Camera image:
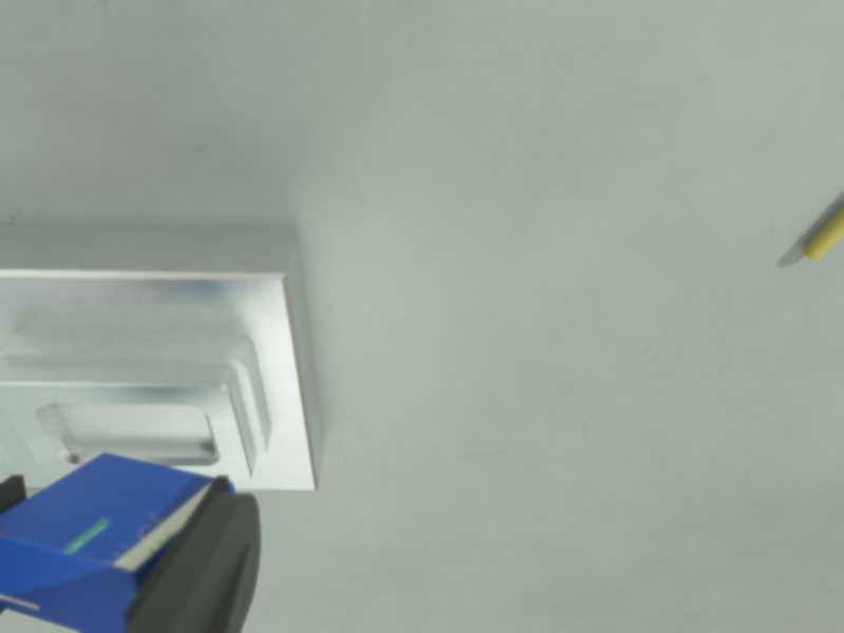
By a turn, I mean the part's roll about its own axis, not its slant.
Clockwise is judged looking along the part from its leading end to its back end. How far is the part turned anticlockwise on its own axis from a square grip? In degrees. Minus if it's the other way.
4

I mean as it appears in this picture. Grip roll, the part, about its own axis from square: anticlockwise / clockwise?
Clockwise

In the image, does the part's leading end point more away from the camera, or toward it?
Away

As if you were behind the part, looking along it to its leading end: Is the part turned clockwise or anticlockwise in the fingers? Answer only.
Clockwise
